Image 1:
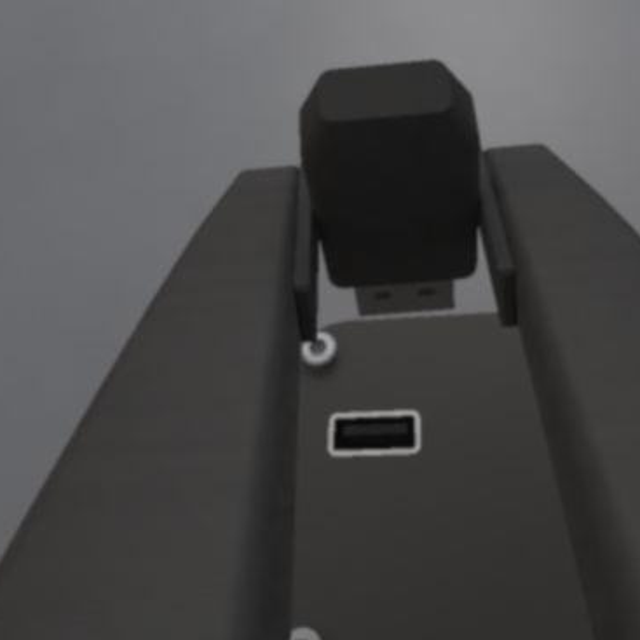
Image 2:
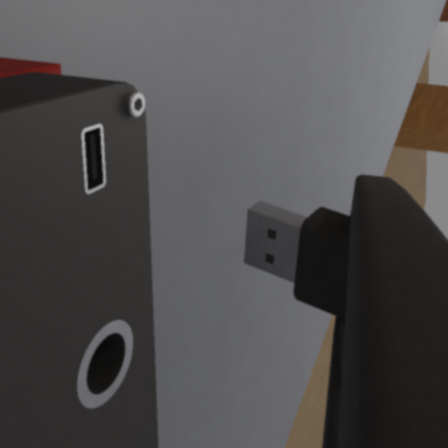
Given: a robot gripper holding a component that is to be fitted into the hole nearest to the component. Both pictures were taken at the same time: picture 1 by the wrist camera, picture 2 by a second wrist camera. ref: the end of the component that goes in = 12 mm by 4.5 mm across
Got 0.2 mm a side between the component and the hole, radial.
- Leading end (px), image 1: (404, 296)
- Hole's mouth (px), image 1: (374, 433)
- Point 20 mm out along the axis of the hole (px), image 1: (348, 368)
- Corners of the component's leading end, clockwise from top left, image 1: (356, 283), (450, 275), (455, 309), (358, 317)
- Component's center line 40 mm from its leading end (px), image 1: (386, 115)
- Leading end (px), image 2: (251, 231)
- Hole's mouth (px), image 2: (93, 158)
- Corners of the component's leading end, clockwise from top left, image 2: (246, 208), (259, 199), (255, 252), (242, 263)
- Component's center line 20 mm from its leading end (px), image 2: (346, 266)
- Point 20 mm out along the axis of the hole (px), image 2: (179, 173)
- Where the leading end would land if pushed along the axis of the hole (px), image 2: (101, 202)
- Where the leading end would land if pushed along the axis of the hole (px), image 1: (440, 421)
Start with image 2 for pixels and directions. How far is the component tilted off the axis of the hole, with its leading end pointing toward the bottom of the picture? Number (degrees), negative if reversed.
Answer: -8
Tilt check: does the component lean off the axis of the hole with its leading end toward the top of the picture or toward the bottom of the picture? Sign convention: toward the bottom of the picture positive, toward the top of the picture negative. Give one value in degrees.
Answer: -8
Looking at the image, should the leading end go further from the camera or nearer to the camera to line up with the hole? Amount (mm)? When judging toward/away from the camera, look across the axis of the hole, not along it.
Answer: Nearer, 6 mm
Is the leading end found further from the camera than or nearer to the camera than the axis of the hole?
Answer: Further
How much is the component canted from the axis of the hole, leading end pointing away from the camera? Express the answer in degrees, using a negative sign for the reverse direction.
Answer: +3
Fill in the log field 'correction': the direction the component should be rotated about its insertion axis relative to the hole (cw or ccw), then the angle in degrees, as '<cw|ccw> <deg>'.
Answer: cw 4
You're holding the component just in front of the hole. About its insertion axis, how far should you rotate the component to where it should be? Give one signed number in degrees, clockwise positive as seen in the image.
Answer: +4°
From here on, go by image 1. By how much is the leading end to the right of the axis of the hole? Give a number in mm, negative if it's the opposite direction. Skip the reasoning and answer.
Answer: +10
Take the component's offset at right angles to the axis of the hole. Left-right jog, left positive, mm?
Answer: 10 mm
